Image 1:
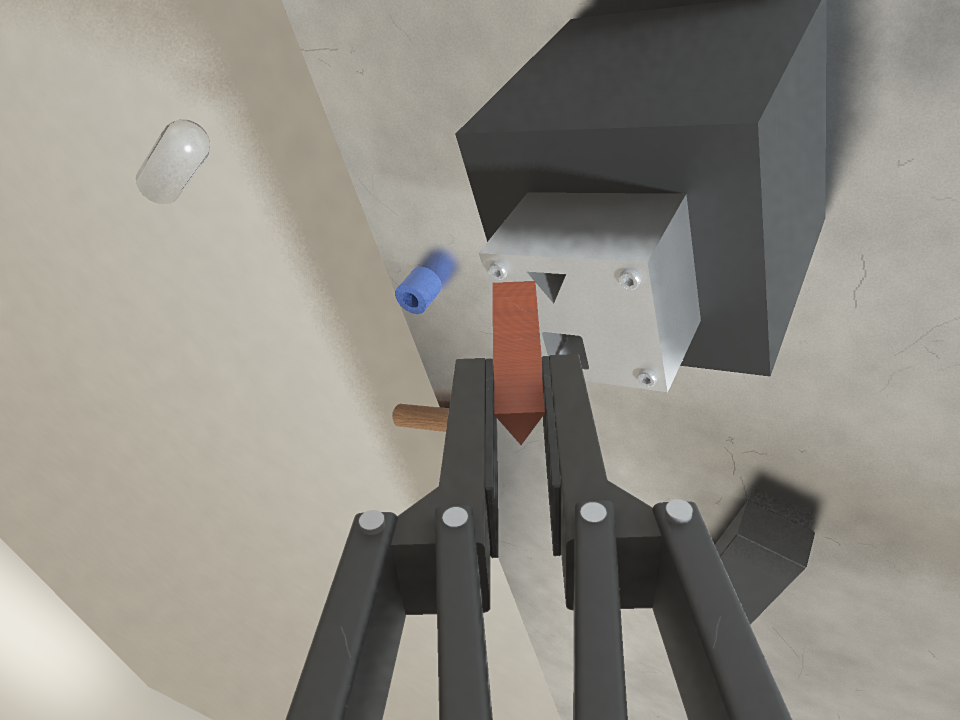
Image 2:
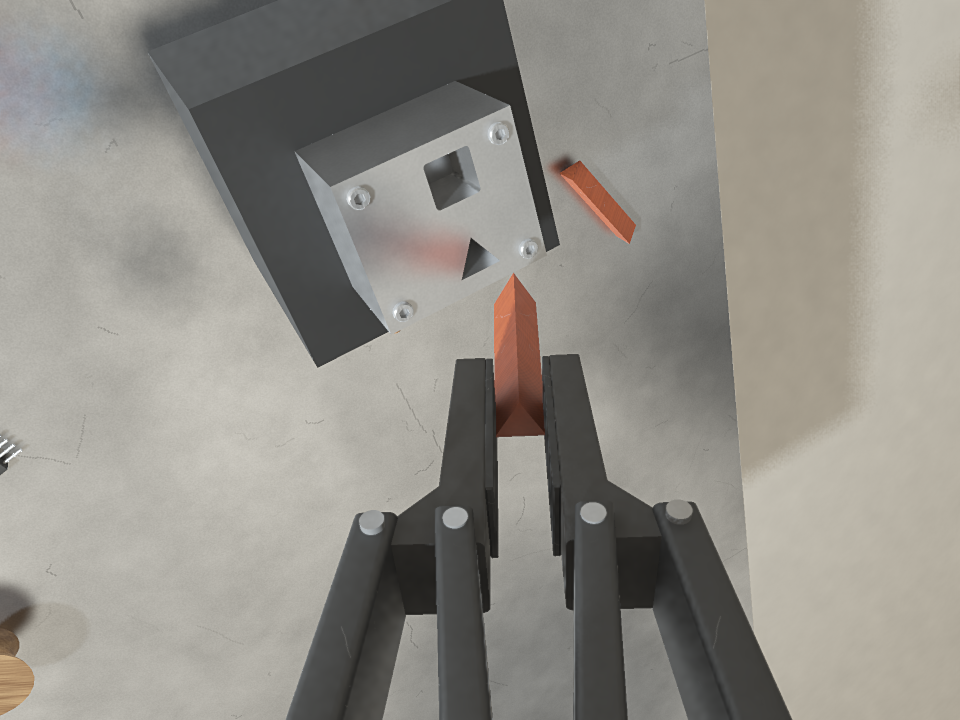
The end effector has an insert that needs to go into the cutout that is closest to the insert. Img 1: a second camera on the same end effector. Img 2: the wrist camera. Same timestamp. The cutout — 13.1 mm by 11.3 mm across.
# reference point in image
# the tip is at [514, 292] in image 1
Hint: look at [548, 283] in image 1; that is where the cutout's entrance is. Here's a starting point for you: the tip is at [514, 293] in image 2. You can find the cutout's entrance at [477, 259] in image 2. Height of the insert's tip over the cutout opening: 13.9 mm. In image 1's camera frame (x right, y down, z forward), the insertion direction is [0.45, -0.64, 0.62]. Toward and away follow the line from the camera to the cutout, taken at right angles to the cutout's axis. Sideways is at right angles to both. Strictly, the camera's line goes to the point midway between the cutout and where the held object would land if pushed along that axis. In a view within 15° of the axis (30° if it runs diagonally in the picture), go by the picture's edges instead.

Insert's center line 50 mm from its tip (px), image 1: [519, 412]
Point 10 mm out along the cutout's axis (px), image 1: [534, 303]
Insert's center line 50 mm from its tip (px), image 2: [519, 413]
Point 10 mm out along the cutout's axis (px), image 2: [493, 272]
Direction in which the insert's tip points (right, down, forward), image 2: [0.01, -0.62, 0.78]
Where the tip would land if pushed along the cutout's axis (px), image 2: [492, 274]
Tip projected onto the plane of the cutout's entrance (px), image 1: [534, 263]

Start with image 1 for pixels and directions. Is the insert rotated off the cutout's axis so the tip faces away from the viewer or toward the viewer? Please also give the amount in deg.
Away, 18.8 deg

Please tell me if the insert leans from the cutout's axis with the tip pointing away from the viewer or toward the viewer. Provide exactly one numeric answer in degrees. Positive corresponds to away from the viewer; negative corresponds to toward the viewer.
18.8

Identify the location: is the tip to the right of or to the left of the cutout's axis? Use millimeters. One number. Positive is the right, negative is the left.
-6.6

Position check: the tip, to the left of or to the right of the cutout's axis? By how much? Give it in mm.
Left, 6.6 mm

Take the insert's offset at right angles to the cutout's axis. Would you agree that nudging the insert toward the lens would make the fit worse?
Yes

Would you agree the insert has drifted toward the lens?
Yes

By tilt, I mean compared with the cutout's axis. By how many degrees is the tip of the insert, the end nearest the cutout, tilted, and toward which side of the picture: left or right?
20.4° to the left

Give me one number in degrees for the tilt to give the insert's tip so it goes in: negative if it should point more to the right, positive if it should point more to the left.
-20.4°

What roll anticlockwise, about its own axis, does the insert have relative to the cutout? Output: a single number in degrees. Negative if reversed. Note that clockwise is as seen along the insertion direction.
-11.2

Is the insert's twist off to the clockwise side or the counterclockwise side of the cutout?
clockwise
